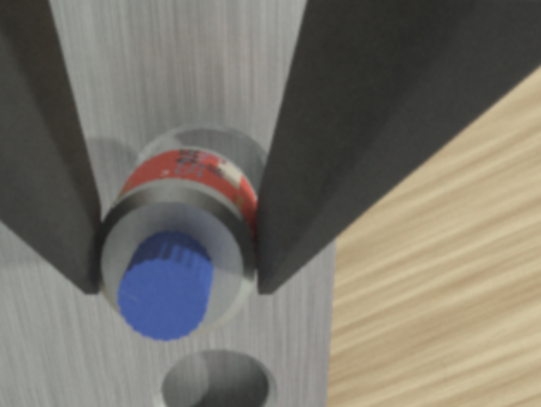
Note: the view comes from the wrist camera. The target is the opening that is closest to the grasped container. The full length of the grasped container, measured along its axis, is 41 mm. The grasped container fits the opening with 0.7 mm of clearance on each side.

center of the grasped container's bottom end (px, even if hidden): (190, 212)
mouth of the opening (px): (203, 195)
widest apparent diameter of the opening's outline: 134 px
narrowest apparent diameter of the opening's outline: 120 px
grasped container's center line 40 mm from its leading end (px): (162, 298)
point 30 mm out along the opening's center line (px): (207, 273)
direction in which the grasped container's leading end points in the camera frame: [0.07, -0.46, 0.89]
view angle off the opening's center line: 27.8°
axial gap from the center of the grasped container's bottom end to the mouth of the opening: 13.6 mm
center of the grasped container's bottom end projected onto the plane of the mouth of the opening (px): (189, 180)
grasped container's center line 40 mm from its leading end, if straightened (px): (193, 339)
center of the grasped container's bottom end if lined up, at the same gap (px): (205, 228)
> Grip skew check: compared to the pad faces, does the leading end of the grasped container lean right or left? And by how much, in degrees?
right, 6.7°
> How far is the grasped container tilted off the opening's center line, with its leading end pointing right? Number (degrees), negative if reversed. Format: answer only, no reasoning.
6.2
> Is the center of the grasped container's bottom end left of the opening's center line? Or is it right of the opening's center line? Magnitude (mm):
left, 2.9 mm
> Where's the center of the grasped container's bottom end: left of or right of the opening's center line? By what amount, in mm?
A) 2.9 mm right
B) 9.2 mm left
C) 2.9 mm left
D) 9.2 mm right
C
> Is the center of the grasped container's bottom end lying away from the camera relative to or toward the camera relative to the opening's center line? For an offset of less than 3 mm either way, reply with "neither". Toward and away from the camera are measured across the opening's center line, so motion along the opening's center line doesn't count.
toward
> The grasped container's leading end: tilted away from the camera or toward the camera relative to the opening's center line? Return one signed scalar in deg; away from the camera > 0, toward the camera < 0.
10.5
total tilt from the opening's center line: 12.2°
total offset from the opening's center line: 4.6 mm
